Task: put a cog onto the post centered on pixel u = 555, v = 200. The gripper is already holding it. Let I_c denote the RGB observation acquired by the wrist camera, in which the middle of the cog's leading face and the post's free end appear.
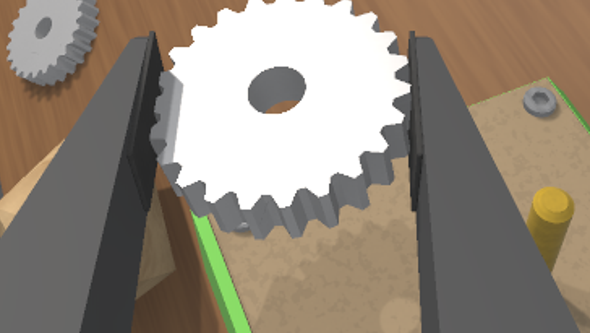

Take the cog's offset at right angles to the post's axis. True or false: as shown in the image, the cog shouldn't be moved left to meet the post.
True
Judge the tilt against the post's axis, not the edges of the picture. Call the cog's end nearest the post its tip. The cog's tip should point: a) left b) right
a
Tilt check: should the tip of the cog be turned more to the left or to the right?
left
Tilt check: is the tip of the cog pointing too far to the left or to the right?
right
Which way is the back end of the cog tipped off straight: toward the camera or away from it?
The back end is tipped toward the camera.
